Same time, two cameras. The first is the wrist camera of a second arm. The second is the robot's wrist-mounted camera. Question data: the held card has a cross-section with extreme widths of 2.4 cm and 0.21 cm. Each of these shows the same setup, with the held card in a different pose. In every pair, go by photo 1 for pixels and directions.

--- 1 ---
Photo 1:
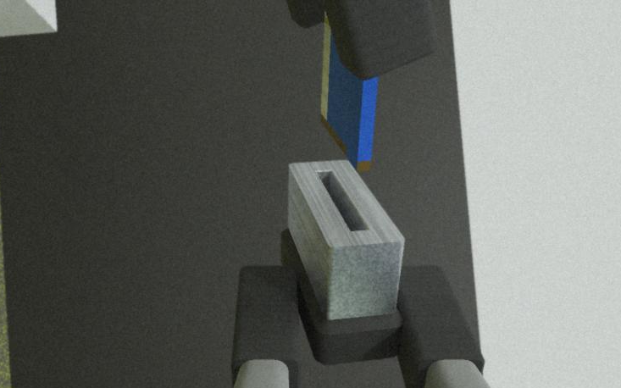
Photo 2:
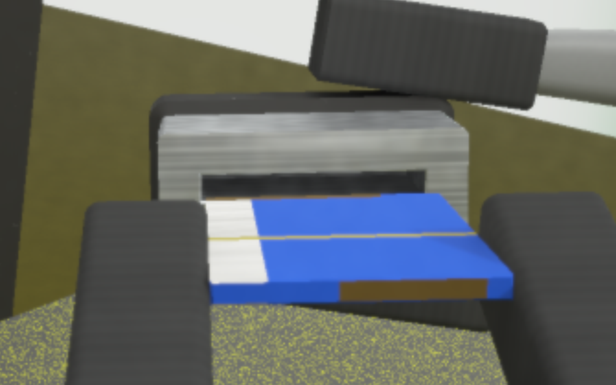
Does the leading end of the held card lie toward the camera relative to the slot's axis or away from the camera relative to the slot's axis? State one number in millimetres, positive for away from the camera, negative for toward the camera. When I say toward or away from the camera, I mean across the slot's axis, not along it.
0

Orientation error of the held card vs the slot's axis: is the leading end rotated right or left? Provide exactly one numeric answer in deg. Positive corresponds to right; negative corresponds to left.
0.0

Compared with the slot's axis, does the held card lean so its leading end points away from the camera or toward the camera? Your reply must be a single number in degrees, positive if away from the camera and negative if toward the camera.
0.0
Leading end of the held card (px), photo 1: (342, 144)
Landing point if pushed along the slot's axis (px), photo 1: (339, 197)

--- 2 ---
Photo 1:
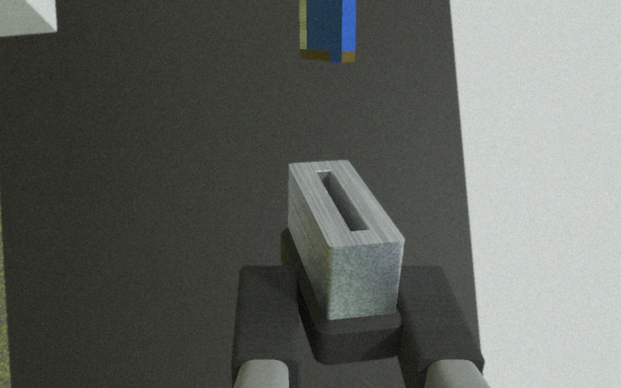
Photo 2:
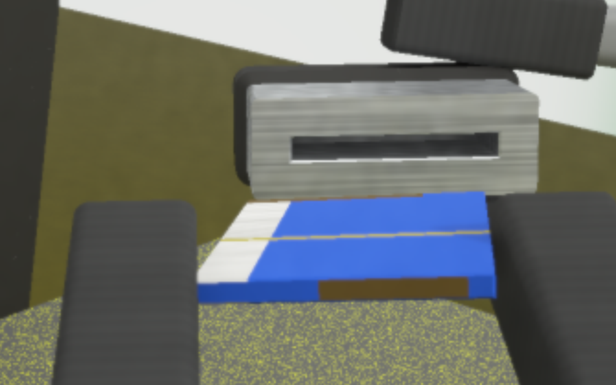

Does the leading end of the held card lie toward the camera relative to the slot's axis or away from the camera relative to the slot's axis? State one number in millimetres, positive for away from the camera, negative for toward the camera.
6

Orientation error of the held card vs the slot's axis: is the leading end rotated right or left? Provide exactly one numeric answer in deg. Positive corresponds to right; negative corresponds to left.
2.6

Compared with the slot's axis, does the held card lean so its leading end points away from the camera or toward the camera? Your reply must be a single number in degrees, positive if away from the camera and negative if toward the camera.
-10.6
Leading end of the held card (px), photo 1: (324, 60)
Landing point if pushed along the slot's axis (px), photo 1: (319, 183)

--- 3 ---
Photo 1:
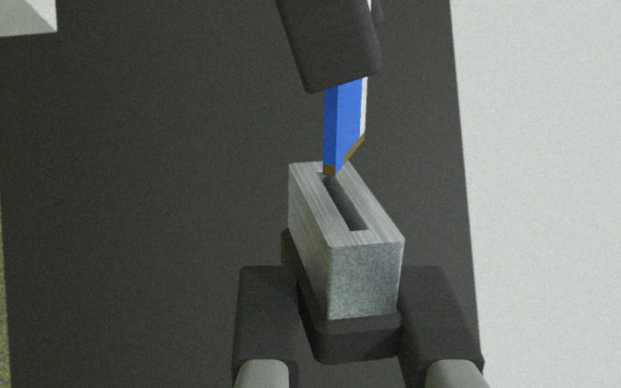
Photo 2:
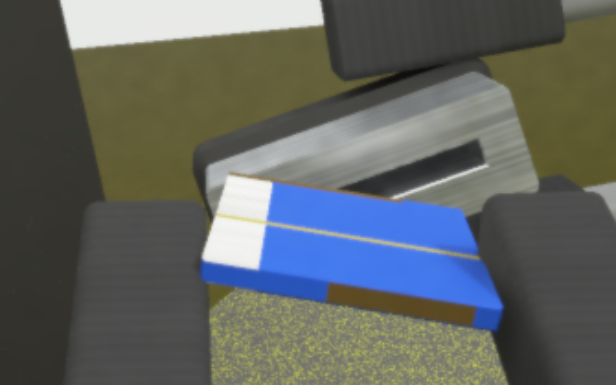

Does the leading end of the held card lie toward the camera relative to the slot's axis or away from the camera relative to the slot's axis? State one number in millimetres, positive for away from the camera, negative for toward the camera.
4

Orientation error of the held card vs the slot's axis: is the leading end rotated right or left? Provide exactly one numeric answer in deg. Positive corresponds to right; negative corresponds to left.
1.4

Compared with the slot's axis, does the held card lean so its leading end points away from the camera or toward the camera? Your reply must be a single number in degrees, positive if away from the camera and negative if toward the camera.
-5.7
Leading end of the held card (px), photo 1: (345, 156)
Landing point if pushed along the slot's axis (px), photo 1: (343, 188)

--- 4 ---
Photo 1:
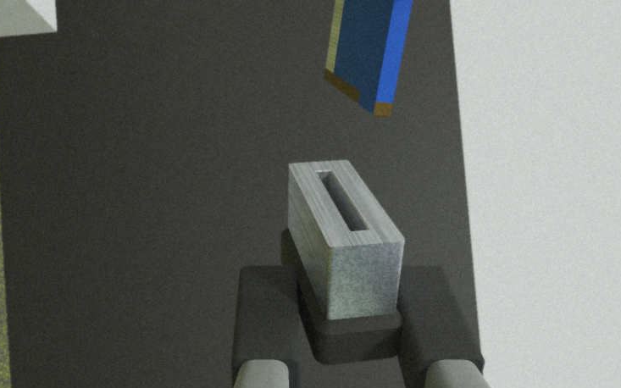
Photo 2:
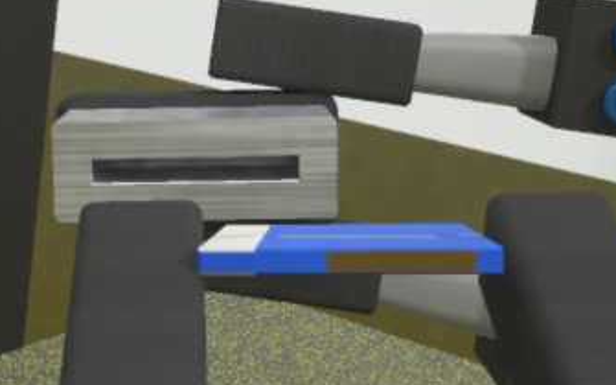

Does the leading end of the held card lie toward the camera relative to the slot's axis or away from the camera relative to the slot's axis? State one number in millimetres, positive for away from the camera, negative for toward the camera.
-16

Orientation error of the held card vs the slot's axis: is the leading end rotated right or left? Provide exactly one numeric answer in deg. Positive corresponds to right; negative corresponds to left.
-5.8

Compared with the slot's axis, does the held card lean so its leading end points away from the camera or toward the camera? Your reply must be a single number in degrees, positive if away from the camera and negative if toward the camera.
-6.3
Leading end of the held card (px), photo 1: (352, 96)
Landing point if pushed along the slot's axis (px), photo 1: (343, 242)
